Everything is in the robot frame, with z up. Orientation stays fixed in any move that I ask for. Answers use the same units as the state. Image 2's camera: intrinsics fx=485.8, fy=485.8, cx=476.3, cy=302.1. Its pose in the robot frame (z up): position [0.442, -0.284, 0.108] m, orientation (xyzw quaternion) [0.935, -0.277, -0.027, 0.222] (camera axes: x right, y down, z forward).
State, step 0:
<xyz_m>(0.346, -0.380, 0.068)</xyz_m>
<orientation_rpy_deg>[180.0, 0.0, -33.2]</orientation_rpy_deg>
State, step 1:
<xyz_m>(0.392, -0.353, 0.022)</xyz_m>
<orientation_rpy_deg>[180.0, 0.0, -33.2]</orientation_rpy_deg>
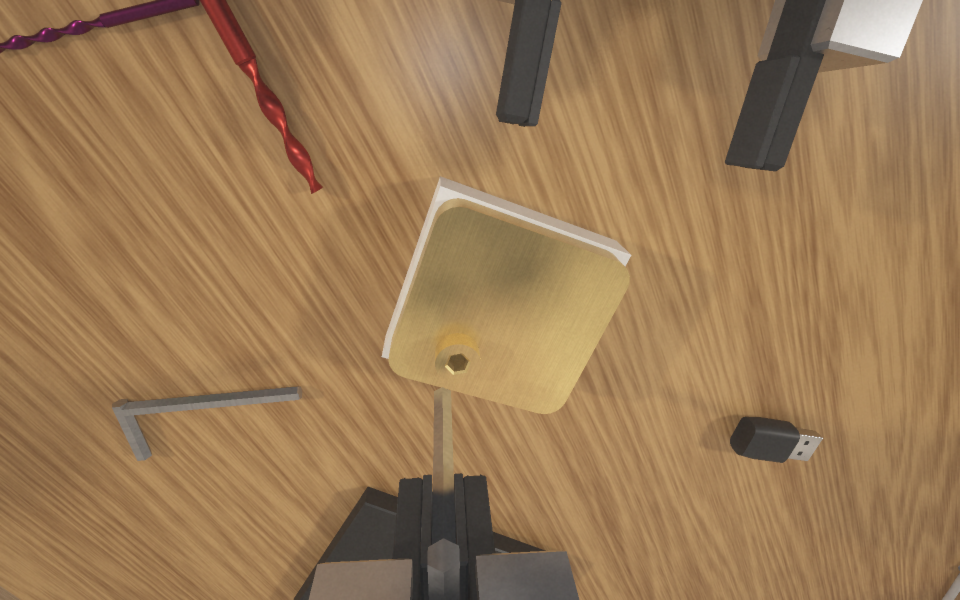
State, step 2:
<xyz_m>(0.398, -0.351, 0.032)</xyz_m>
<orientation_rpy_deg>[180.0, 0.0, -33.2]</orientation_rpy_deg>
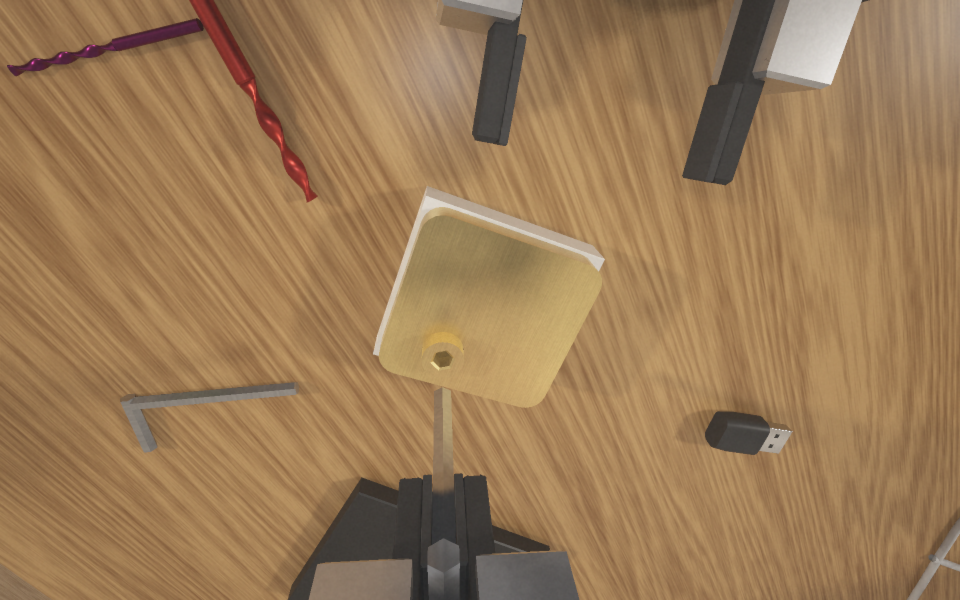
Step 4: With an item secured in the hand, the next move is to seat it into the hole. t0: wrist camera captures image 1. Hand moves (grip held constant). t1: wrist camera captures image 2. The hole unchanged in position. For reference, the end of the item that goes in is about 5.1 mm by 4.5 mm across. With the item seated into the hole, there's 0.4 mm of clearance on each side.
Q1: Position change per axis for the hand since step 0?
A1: (0.052, 0.029, -0.036)
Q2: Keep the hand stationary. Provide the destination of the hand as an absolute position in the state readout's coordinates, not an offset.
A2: (0.398, -0.351, 0.032)
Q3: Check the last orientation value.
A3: [180.0, 0.0, -33.2]
